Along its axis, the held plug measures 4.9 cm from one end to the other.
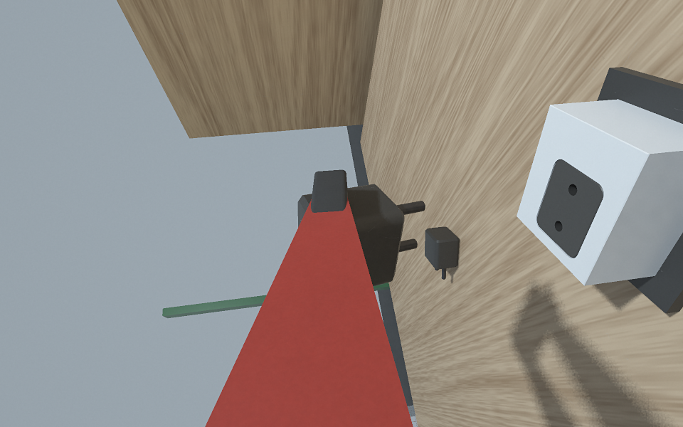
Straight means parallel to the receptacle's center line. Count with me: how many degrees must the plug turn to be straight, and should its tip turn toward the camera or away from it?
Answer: 13.6 degrees, toward the camera.
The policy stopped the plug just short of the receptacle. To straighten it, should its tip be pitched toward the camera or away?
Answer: Its tip should be pitched toward the camera.
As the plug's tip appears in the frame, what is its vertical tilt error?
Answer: Tip tilted up
